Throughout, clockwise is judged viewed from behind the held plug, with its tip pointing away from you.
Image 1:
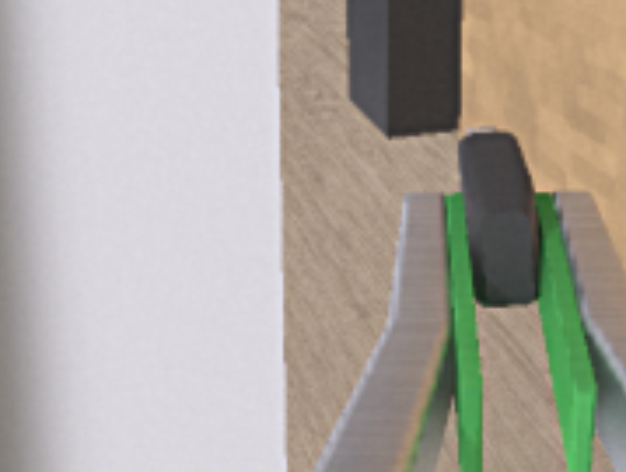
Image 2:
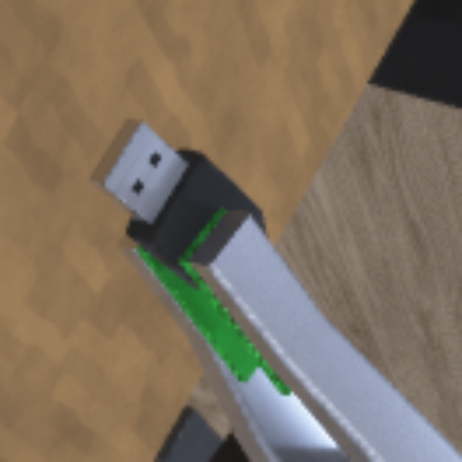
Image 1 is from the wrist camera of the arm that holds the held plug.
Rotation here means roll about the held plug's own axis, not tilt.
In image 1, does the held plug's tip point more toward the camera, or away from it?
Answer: away
